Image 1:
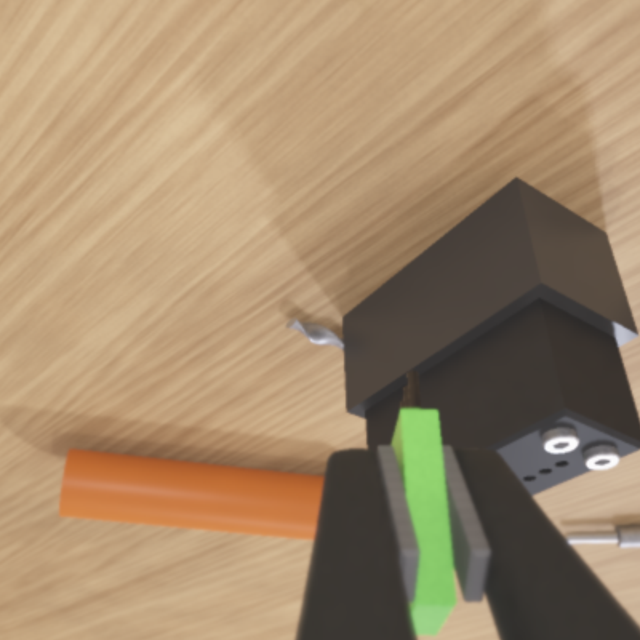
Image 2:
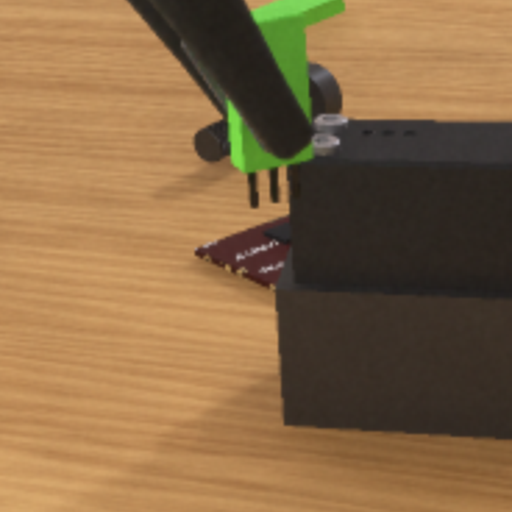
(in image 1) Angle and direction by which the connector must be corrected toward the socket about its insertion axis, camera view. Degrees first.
34° clockwise
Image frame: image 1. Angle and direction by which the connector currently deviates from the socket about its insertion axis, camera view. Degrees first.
34° counterclockwise
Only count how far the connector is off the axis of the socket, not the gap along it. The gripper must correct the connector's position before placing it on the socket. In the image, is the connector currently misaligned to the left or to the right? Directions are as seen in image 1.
To the left
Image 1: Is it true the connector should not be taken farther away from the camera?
No
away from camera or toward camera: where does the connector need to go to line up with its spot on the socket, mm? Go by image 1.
away from camera, 41.1 mm
